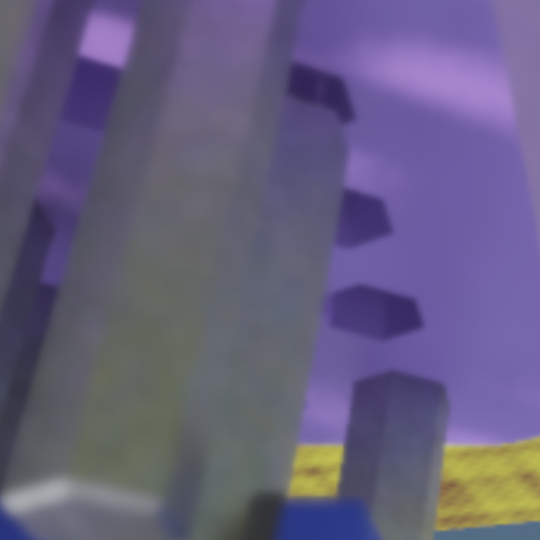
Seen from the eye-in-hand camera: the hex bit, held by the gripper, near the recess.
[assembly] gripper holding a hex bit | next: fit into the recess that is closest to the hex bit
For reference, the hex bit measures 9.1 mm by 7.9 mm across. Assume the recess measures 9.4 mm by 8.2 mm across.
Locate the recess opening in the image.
[291, 98]
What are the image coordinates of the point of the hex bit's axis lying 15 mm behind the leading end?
[247, 314]
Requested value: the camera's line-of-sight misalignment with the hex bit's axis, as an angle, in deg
54.4
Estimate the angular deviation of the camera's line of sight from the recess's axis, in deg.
53.5
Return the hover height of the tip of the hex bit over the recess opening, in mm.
2.4
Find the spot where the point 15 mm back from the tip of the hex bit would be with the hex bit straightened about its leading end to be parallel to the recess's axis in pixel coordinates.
[247, 314]
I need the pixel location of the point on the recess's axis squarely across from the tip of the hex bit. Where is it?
[285, 126]
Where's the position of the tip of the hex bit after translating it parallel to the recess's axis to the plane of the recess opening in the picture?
[292, 97]
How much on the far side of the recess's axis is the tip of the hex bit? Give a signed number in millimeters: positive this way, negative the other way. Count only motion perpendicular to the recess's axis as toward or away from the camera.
-0.1
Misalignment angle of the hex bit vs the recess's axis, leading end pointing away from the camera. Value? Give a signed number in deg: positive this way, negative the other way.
0.0
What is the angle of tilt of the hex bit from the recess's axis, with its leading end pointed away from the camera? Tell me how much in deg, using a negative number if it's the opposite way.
0.0
